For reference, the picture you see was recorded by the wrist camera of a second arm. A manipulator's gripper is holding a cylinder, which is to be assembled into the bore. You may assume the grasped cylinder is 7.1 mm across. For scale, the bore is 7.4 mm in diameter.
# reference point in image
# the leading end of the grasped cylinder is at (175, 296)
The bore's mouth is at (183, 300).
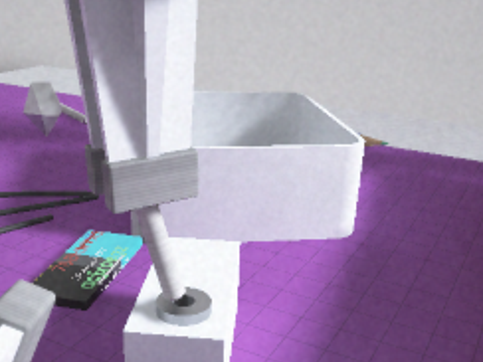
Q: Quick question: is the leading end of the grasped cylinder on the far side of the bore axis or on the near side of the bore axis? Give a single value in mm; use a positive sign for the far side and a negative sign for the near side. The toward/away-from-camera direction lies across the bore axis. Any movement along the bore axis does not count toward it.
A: -1
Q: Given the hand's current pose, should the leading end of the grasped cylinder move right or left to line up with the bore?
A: Right
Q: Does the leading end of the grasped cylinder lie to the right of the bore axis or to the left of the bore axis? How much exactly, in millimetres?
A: 3 mm left
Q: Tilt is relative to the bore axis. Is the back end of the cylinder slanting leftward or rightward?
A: It slants leftward.
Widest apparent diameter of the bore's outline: 23 px
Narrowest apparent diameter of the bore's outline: 12 px
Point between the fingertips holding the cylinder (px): (143, 192)
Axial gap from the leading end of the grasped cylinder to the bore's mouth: 2 mm
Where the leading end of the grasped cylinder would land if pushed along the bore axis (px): (175, 302)
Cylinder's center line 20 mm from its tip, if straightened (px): (175, 239)
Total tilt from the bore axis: 16 degrees
